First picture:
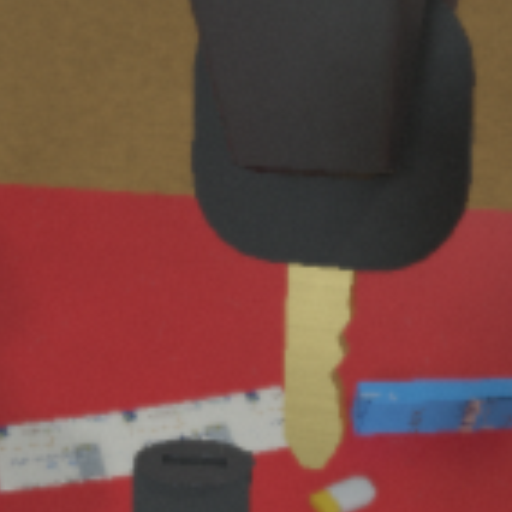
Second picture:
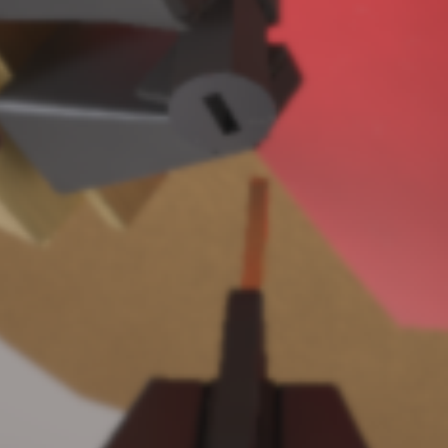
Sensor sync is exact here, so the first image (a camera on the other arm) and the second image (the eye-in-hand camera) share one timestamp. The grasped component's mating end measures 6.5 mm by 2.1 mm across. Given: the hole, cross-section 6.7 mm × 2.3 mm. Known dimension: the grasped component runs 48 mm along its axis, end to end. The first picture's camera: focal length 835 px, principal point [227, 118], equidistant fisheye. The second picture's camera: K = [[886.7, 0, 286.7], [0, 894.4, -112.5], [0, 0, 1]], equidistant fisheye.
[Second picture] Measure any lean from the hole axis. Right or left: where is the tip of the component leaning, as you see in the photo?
right
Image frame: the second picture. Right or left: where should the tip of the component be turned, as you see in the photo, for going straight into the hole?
left
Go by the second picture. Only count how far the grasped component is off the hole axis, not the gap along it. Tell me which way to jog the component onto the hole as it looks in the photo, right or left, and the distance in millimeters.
Left, 4.8 millimeters
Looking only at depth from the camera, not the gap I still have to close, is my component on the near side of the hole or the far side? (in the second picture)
It's on the far side.
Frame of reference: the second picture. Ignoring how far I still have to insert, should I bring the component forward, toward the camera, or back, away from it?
I should bring it forward.
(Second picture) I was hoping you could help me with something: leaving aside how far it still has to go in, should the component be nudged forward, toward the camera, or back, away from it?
forward
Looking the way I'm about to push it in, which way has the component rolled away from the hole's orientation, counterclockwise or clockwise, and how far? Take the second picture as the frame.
Clockwise, 20°.
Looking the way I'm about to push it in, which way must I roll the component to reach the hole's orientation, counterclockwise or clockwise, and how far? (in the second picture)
Counterclockwise, 20°.
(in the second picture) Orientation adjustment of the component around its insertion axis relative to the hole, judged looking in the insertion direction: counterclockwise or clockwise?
counterclockwise
